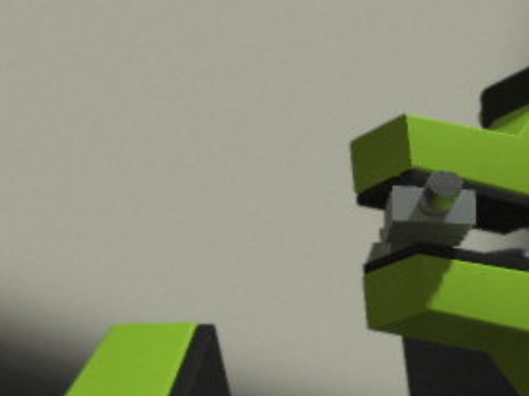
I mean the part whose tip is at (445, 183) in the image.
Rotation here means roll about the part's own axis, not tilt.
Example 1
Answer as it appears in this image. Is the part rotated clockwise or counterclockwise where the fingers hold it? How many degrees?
5 degrees clockwise
